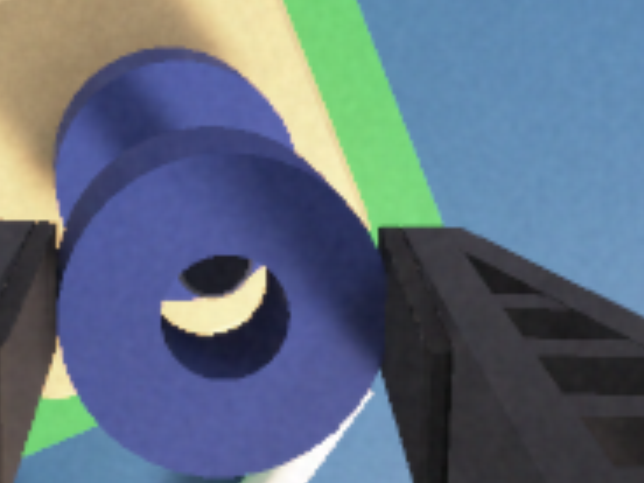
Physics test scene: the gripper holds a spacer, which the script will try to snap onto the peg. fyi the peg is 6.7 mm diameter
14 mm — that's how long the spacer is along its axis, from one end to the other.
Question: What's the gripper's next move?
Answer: It's lined up and straight, so guide it straight on.
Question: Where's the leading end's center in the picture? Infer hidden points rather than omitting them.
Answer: (208, 276)
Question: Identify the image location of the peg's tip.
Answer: (214, 260)
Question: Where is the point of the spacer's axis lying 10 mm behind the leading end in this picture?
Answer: (220, 306)
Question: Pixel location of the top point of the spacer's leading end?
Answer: (207, 125)
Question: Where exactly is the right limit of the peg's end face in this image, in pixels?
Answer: (249, 260)
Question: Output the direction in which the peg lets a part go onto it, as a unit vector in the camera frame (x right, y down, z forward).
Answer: [-0.11, -0.22, 0.97]
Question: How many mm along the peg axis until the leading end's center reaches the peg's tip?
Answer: Can't tell exactly when looking along the axis: about 0 to 7 mm. A side view would settle it.
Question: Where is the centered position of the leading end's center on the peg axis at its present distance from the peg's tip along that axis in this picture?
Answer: (216, 265)
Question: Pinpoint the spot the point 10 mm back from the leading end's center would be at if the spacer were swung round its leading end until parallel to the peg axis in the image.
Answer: (221, 307)
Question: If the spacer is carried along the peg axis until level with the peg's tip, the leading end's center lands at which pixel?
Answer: (206, 272)
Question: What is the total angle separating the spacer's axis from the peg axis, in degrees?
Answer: 0 degrees
